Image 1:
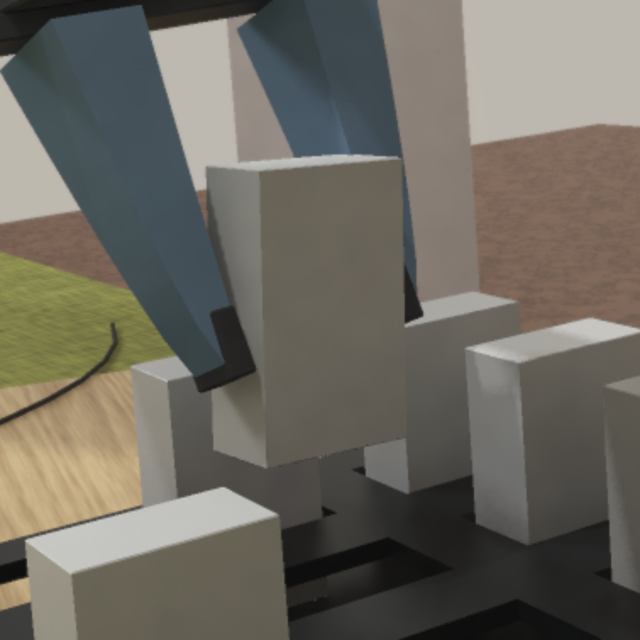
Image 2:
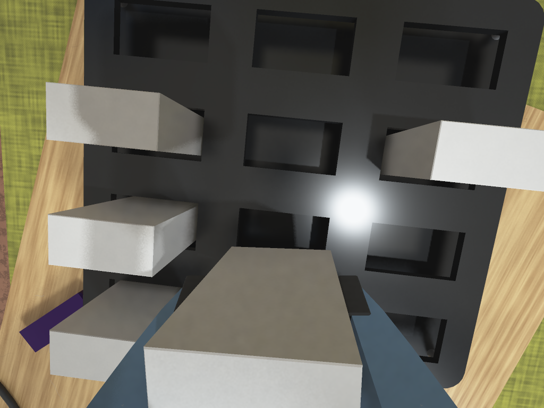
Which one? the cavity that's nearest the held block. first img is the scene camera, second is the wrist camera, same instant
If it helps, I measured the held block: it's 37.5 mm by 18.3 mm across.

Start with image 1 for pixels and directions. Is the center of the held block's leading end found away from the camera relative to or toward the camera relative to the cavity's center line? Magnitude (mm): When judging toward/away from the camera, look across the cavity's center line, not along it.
Away, 5 mm
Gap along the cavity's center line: 28 mm
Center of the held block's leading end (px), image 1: [311, 444]
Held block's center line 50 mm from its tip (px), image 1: [305, 207]

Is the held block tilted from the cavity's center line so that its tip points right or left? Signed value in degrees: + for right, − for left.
-3

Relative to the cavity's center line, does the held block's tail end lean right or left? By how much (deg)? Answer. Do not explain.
Right, 3 deg
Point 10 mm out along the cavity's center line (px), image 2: [281, 242]
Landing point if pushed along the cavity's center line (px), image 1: [320, 569]
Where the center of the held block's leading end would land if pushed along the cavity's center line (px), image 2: [281, 249]
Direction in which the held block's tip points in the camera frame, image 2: [0.12, -0.15, 0.98]
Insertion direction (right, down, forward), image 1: [0.08, 0.99, 0.12]
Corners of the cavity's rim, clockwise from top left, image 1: [221, 587], [388, 537], [454, 568], [281, 624]

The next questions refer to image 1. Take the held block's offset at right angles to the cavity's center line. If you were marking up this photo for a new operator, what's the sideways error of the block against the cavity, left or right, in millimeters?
Left, 4 mm

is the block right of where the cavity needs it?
no

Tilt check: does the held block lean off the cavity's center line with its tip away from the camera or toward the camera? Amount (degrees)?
Toward, 3 deg

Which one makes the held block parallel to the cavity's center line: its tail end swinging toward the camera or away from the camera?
Toward
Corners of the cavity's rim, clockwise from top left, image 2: [239, 207], [329, 217], [323, 265], [235, 255]

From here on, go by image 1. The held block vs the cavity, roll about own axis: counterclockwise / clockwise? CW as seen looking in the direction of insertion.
Counterclockwise

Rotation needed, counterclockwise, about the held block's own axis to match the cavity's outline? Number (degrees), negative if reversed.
-6
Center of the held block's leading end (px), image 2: [280, 271]
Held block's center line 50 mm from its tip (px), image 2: [257, 364]
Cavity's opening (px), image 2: [281, 237]
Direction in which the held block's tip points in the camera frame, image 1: [0.03, 1.00, 0.07]
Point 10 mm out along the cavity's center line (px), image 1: [334, 532]
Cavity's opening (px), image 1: [338, 578]

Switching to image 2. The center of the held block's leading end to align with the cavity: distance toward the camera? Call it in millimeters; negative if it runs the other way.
6

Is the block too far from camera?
Yes
